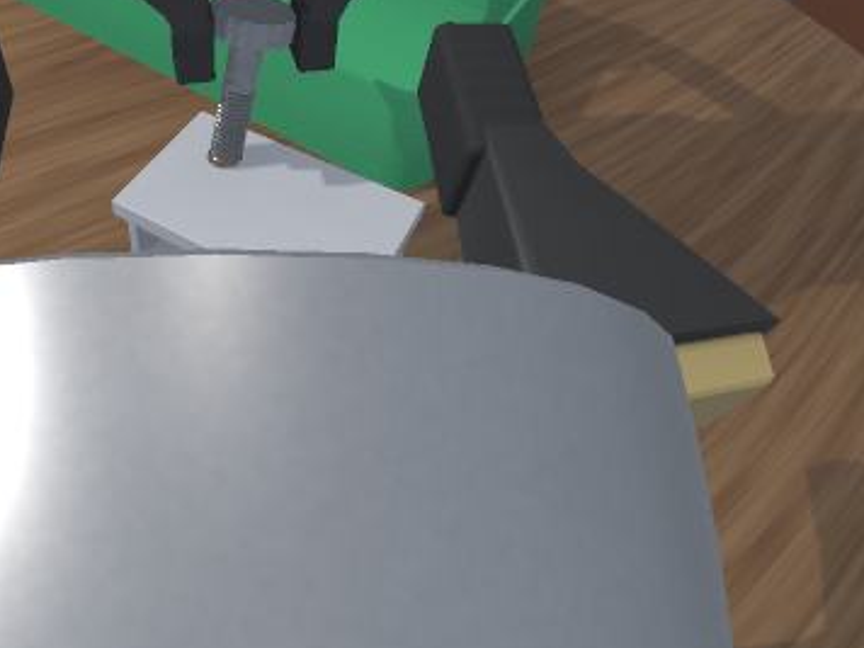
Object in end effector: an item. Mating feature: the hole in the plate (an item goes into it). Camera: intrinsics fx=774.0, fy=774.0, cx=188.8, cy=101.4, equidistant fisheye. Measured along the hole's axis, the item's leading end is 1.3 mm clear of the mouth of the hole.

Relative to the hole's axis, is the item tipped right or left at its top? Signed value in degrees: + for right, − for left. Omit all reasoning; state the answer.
10
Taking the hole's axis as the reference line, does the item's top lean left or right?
Right
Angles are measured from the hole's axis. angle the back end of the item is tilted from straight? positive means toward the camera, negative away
-11°
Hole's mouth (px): x=225, y=155
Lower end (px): x=225, y=155
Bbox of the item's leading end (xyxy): [209, 147, 240, 164]
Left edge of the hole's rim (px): x=207, y=156
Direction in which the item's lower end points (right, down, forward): [-0.14, 0.86, 0.49]
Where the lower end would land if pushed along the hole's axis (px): x=225, y=158
